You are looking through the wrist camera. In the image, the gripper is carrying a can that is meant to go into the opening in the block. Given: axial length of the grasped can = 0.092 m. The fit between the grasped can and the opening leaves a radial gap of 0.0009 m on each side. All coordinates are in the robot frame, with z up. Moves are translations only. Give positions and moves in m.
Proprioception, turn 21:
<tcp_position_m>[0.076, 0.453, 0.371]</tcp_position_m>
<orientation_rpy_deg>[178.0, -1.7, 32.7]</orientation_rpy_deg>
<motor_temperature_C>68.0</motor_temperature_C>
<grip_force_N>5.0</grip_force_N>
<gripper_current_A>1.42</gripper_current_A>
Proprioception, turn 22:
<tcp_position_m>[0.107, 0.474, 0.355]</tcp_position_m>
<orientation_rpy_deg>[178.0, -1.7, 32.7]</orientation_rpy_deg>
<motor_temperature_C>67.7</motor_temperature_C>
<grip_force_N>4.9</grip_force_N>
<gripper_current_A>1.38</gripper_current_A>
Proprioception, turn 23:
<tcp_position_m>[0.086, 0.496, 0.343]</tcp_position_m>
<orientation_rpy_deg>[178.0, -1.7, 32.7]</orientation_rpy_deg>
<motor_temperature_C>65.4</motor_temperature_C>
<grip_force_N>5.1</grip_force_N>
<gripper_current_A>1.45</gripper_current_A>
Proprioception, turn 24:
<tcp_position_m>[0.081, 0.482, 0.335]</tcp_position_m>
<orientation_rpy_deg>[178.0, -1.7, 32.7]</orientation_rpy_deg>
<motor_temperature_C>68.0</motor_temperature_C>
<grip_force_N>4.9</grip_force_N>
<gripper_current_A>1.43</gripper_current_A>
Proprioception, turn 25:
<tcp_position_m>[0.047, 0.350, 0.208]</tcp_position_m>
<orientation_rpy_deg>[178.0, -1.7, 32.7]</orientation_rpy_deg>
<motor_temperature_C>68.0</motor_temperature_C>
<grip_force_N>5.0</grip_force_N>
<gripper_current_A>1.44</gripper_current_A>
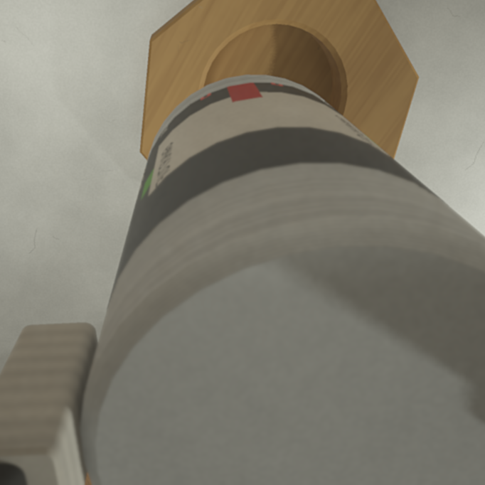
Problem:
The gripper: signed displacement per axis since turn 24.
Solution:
[-0.034, -0.132, -0.127]
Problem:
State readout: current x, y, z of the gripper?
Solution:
[0.047, 0.350, 0.208]
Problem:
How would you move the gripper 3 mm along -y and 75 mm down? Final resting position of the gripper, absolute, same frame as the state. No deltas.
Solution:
[0.047, 0.347, 0.133]
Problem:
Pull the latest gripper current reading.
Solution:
1.44 A
